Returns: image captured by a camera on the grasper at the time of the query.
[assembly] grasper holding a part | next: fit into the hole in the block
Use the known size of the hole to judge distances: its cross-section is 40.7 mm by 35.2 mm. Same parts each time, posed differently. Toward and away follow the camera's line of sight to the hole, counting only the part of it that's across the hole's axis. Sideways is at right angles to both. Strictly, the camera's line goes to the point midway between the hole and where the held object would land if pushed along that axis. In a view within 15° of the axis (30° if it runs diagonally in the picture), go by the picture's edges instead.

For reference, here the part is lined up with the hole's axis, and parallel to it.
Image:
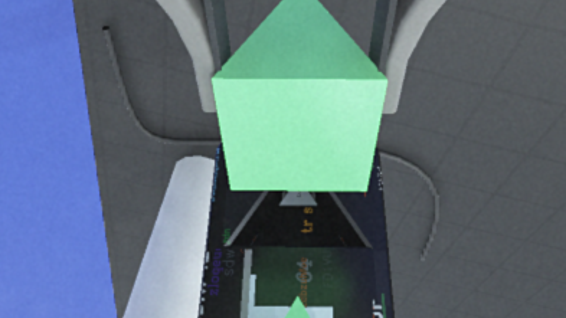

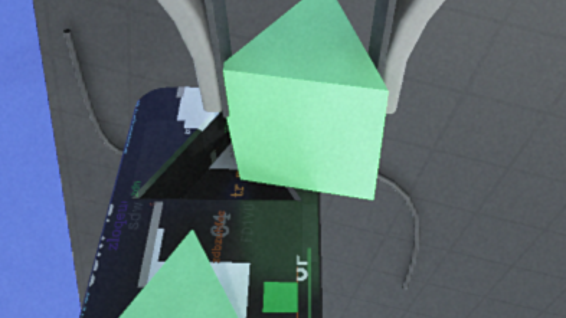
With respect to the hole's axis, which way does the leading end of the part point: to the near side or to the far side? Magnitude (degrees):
5 degrees to the far side
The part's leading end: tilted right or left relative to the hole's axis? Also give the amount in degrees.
3 degrees right
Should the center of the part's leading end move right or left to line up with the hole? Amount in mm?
24.9 mm left
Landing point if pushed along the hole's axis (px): (312, 161)
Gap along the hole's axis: 1.7 mm

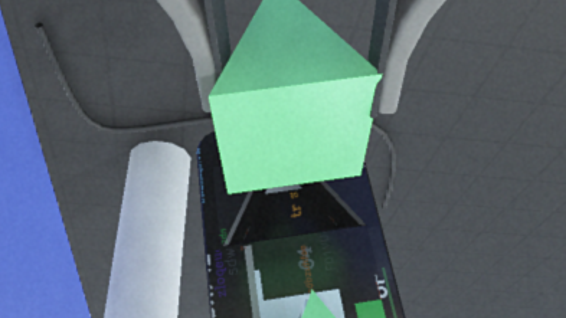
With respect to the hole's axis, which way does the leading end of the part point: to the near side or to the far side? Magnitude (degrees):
0 degrees
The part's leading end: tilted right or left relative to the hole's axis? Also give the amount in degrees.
0 degrees
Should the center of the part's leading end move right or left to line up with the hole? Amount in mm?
0.0 mm
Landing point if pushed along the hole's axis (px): (289, 198)
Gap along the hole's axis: 29.4 mm

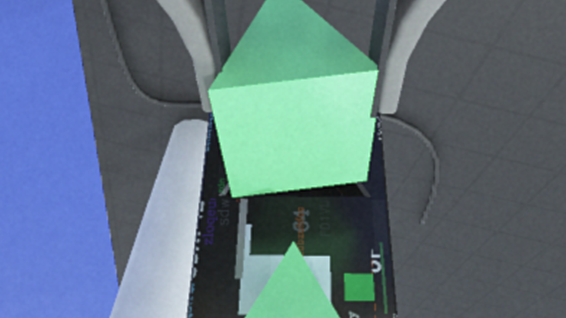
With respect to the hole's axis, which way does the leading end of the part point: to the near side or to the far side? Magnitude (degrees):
2 degrees to the near side
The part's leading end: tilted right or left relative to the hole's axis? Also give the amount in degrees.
1 degree right
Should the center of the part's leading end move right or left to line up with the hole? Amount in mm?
0.2 mm right
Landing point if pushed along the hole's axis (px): (294, 184)
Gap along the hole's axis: 15.8 mm

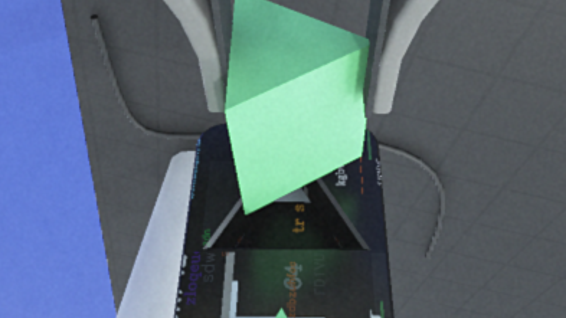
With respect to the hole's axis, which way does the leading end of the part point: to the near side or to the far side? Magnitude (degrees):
0 degrees
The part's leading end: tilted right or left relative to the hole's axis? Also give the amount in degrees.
1 degree right
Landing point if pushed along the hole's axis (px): (286, 177)
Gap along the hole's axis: 11.0 mm

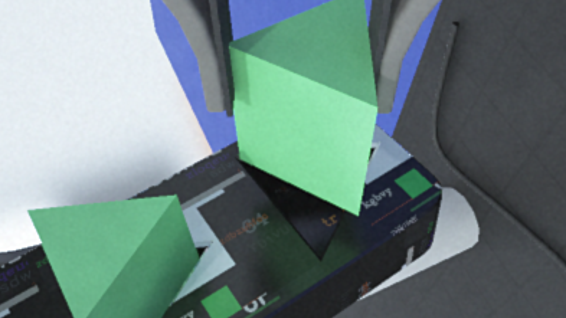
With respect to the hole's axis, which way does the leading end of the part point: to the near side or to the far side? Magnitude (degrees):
6 degrees to the far side
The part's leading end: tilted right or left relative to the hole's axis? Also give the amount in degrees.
3 degrees left
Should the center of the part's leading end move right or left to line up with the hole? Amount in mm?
1.6 mm left
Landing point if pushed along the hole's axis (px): (317, 182)
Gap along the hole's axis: 10.9 mm

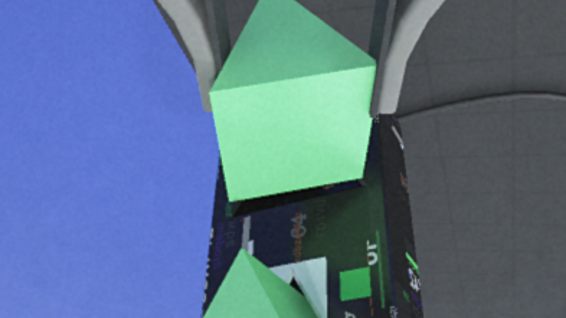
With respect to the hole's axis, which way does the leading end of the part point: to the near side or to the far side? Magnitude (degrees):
16 degrees to the far side
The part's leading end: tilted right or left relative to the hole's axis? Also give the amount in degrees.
21 degrees left
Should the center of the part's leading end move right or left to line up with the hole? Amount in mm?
0.4 mm left
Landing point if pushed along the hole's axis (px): (306, 178)
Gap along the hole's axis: 11.2 mm
